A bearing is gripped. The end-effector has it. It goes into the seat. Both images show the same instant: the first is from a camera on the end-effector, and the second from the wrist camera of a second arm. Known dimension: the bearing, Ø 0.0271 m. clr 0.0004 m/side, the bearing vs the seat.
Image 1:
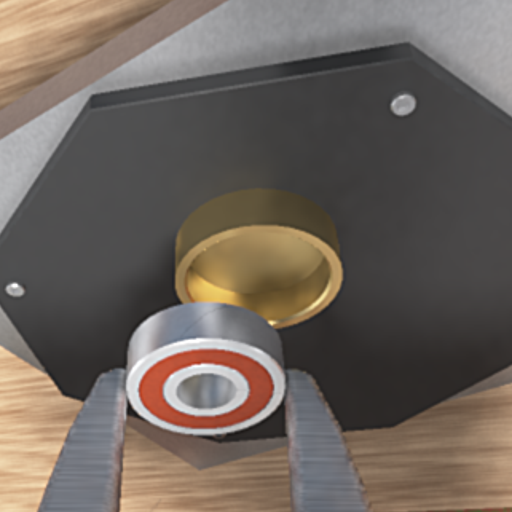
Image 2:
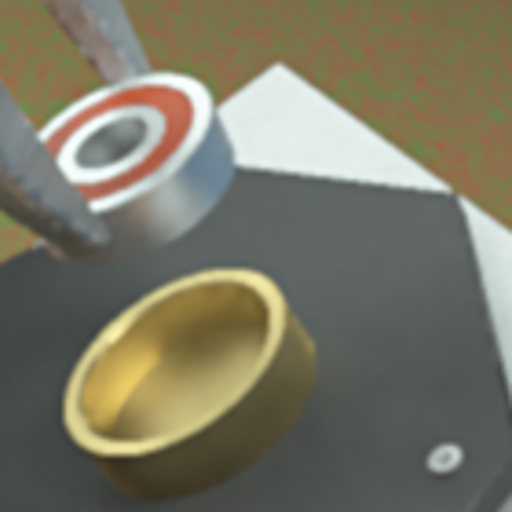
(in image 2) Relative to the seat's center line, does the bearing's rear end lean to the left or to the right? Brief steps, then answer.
Leading end at (137, 192)
10 mm back along its center line: (104, 131)
If it were straight, that would be at (96, 133)
The difference has a component of 6.6 px to the right
At about 8.1 px/mm, that's 6.6 / 8.1 = 0.8 mm
Its rear end leans asin(0.8 / 10) = 5° that way, so its leading end points to the left
Answer: right
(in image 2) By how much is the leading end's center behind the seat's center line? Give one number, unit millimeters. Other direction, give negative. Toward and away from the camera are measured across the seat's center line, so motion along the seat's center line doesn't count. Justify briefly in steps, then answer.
Image 2: leading end at (137, 192), seat at (172, 358)
Image 1: leading end at (205, 354), seat at (258, 282)
Let g be the gap along the axis, d the offset away from image 2's camera, and s the offset to the right in image 2
s ≈ 8.7 mm
In image 2 it looks 19.8 mm out along the axis: 0.84 g + 0.55 d - 0.01 s = 19.8
In image 1 it looks -10.1 mm across the axis (right is positive): -0.9 d - 0.43 s = -10.1
Solving: g = 19.0 mm, d = 7.1 mm
Answer: 7.1
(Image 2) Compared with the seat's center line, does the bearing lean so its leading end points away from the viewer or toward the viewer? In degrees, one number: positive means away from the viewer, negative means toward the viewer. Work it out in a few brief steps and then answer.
If it were straight, the bearing would be seen about 62° from end-on
It's seen about 58° from end-on
Its rear end leans 62 - 58 = 4° toward the viewer, so its leading end points away from the viewer
Answer: 4
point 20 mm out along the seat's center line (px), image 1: (263, 369)
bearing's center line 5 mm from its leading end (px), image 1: (205, 377)
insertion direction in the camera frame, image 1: [-0.01, -0.83, 0.55]
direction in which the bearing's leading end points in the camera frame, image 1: [-0.02, -0.77, 0.64]
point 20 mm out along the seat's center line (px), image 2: (92, 249)
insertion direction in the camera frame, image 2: [0.52, 0.68, 0.52]
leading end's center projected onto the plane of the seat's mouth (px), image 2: (209, 297)
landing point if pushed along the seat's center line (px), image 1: (204, 270)
